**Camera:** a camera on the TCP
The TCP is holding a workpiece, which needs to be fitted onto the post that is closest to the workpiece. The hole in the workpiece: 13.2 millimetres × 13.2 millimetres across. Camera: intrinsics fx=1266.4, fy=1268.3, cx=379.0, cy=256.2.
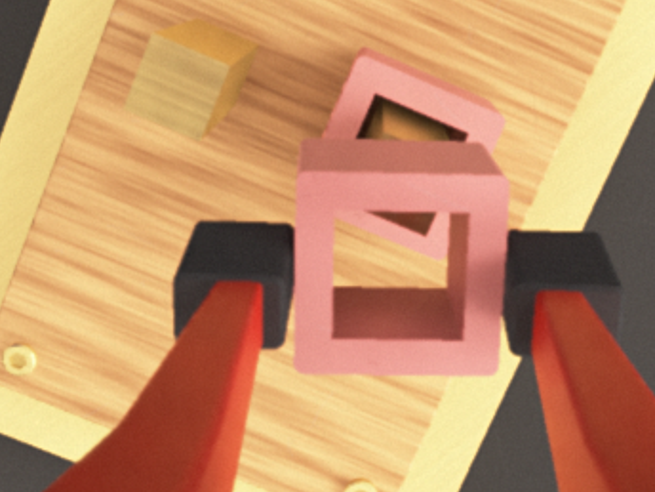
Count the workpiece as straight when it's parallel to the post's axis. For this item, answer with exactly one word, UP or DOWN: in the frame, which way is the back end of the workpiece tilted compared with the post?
DOWN
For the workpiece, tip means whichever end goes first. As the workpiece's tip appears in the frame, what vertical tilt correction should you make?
Tip tilted down
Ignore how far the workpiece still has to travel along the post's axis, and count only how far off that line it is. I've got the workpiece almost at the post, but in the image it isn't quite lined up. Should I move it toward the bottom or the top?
top
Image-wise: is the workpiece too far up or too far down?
Too far down
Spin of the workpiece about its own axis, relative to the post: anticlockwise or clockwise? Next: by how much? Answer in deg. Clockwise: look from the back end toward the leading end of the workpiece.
22° anticlockwise
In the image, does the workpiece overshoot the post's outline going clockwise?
No.
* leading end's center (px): [390, 230]
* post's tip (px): [405, 185]
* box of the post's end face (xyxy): [352, 131, 459, 237]
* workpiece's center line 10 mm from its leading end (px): [395, 254]
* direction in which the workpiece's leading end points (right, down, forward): [-0.04, -0.27, 0.96]
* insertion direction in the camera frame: [0.00, -0.23, 0.97]
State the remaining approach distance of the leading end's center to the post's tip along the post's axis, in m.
Can't tell exactly from nearly end-on: about 0.0000 to 0.0160 m. A look from the side would help.
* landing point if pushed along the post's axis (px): [389, 223]
